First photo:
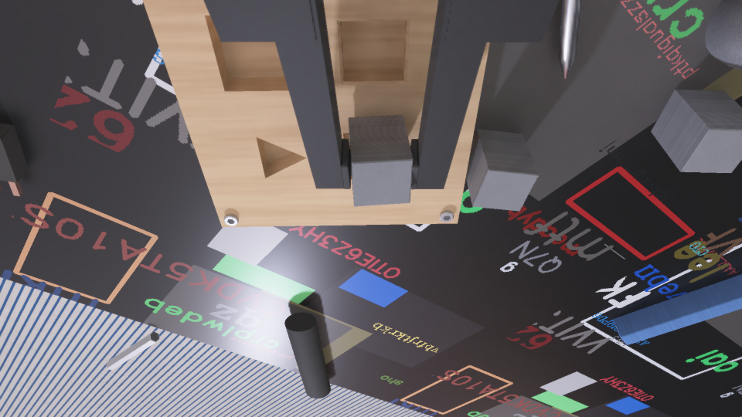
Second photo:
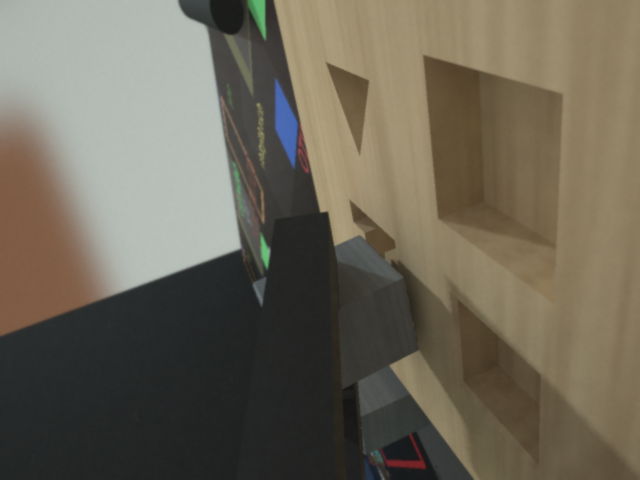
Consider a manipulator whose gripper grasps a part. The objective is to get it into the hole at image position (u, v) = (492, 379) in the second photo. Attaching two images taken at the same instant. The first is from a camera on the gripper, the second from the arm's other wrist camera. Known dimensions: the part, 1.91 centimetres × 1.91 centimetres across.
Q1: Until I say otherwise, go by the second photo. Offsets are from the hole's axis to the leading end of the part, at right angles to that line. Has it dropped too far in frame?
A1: No

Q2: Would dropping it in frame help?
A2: Yes

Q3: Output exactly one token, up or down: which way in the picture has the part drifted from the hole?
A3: up

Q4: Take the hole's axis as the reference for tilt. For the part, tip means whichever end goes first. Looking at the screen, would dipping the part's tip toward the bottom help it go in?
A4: Yes

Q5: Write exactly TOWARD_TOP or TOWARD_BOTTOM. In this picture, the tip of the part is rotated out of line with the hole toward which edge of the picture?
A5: TOWARD_TOP

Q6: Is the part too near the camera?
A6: No

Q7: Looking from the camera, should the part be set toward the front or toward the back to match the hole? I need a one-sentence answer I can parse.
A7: It should be set toward the front.

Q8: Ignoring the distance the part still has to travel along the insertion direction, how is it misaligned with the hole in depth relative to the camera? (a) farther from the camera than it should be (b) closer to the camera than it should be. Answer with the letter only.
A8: a

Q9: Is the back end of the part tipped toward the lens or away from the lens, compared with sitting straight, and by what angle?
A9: Away from the lens, 2°
